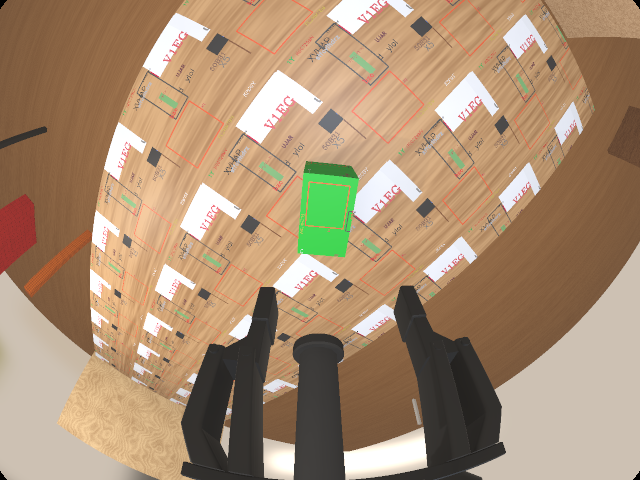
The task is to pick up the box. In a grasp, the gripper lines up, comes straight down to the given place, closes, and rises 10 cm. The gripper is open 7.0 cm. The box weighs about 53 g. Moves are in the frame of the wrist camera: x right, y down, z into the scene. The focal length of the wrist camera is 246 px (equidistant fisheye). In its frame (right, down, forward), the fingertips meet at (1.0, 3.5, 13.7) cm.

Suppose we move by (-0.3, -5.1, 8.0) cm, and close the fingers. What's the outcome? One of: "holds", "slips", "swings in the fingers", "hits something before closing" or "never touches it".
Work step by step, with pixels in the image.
Open fingertips: (288, 222) and (366, 222)
Their height above the table: 6.3 cm
Way in: clear.
Between the pads: nothing. They close 1.2 cm short of it.
Answer: never touches it

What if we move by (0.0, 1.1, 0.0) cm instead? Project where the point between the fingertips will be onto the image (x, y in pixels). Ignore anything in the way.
(337, 320)

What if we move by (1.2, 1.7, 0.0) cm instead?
(357, 328)

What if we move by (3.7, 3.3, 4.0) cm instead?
(381, 327)

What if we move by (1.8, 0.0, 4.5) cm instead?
(356, 286)
